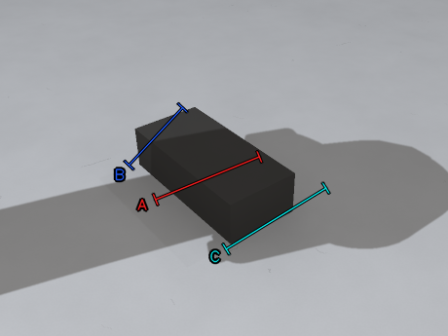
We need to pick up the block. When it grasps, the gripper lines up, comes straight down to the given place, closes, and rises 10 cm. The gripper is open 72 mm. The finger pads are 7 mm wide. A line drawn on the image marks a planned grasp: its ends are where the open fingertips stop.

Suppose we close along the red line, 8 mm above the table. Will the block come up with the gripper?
Yes.
